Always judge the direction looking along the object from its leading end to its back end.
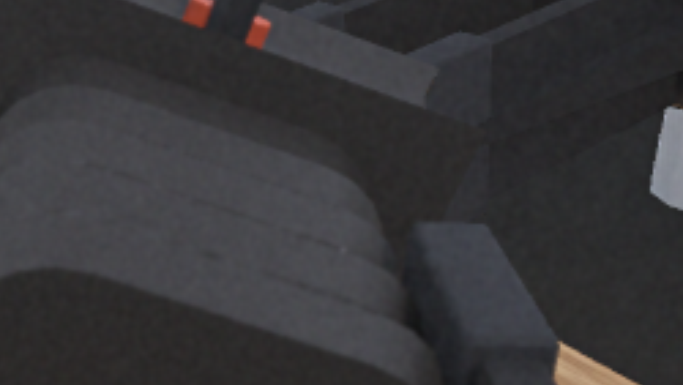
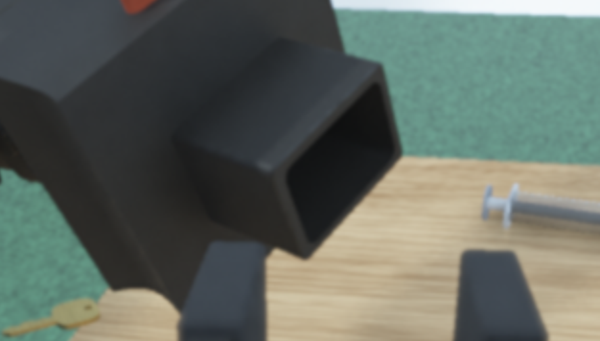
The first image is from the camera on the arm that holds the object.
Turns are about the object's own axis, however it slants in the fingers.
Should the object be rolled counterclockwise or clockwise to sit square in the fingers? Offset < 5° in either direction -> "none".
clockwise
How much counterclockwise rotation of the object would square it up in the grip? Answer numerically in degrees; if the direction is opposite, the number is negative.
-18
